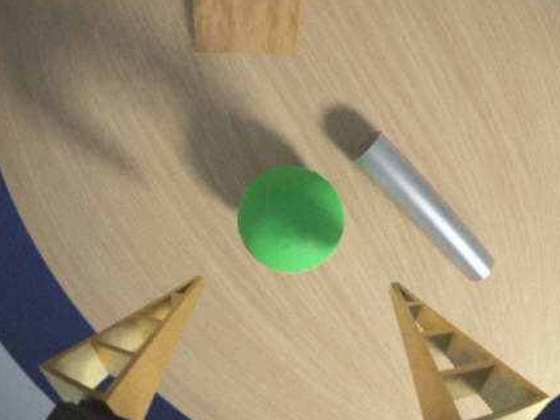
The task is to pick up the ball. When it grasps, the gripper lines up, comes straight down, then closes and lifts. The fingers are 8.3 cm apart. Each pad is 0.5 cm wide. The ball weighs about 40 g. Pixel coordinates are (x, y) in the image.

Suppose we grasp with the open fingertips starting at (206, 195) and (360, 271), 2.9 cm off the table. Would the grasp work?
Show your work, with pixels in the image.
Way in: clear.
The fingers overlap it by 2.0 cm from their tips.
Width at the pads: 4.7 cm
Once gripped, the pads press on it about 15° from head-on.
Weight: about 40 g
Center of mass: (290, 219), 0.8 cm horizontally from the middle of where it's gripped
The pads can hold that.
Answer: Yes
